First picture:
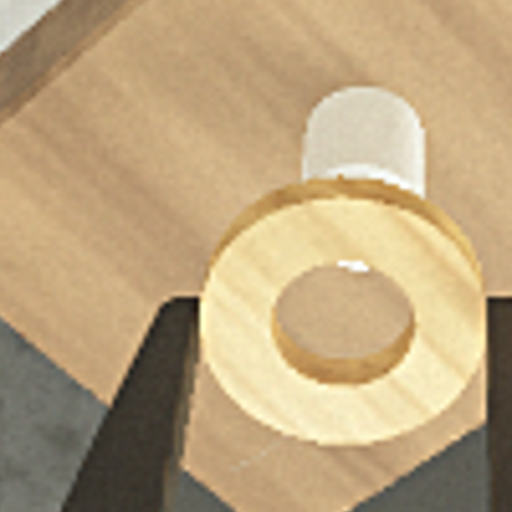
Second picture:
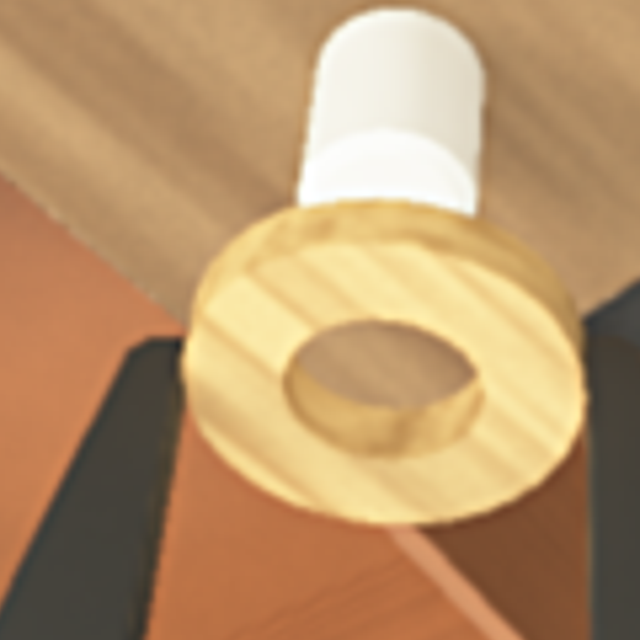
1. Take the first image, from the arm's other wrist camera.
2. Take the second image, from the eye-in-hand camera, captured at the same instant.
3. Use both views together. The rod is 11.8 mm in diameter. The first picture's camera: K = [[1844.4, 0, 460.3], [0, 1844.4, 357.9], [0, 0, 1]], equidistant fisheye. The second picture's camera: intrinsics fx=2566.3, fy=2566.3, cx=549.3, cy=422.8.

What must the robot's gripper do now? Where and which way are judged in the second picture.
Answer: Swing the held spacer's tail end 5 degrees closer to the camera, pivoting on its leading end. Shift the held spacer 0.9 mm left. Then slide it straight on.
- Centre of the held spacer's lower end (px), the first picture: (343, 299)
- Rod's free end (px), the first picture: (358, 223)
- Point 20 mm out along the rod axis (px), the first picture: (350, 351)
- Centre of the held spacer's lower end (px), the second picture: (389, 340)
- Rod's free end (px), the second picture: (387, 212)
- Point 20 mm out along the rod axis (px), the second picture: (368, 407)
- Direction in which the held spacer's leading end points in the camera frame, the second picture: [0.04, -0.72, 0.69]
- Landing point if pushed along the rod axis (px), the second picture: (400, 218)
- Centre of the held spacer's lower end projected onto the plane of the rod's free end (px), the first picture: (349, 219)

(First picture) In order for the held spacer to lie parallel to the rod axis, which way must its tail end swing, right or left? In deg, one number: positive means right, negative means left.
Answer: -1
